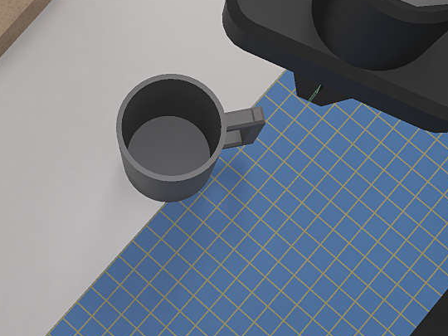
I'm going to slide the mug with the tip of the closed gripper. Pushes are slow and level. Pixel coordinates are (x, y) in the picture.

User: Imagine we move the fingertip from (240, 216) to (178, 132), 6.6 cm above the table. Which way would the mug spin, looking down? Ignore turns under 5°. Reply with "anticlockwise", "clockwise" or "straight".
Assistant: straight
